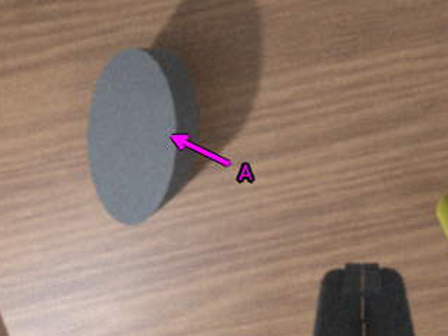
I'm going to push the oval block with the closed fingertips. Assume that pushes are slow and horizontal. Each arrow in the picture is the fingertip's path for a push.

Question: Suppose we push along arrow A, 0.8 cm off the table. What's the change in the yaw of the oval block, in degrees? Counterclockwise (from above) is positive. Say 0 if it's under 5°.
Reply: 0
